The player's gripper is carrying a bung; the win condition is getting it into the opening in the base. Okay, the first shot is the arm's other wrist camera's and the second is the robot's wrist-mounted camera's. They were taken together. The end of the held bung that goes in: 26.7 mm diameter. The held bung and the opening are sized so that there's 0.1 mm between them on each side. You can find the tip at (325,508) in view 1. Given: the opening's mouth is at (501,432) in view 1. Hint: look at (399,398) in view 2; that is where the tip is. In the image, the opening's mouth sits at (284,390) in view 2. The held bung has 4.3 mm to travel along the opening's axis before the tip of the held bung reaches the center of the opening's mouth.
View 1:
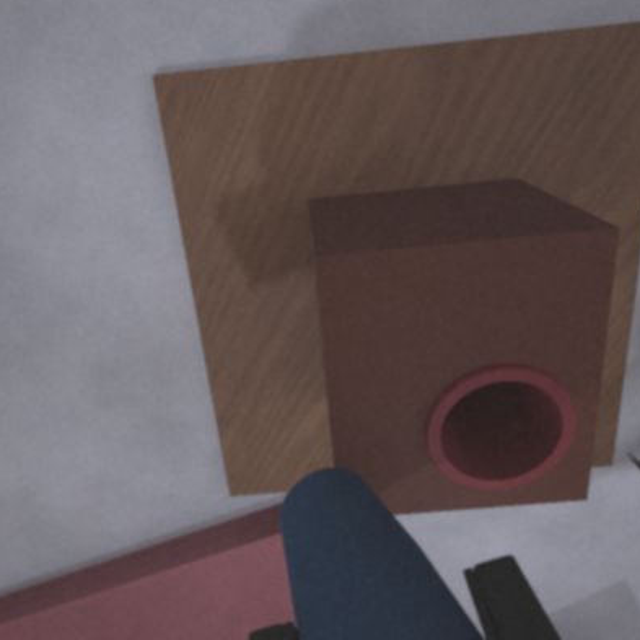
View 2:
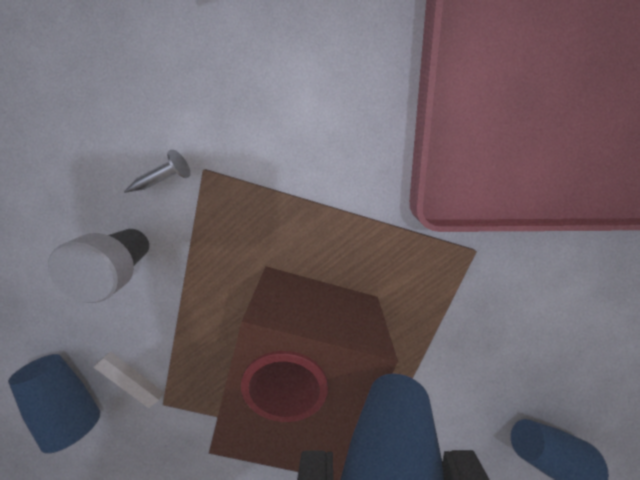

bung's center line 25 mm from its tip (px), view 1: (372,611)
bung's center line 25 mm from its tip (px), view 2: (393,465)
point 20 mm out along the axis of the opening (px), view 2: (276,440)
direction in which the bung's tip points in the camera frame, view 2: [0.28, -0.29, 0.91]
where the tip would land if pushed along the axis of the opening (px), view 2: (396,388)
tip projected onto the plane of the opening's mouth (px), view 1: (323,493)
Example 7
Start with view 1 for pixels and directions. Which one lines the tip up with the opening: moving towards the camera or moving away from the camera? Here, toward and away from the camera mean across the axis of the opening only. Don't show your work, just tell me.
towards
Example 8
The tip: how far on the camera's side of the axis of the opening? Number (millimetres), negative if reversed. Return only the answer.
-4.5
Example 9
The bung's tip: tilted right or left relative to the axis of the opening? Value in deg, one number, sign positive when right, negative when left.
-17
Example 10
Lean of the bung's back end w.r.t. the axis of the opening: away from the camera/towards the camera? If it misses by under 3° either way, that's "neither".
neither
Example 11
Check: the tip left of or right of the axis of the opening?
left
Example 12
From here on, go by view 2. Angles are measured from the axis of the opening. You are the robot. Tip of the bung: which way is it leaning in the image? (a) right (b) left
a
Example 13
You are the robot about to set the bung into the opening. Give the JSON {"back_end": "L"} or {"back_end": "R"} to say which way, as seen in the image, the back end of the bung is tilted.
{"back_end": "L"}
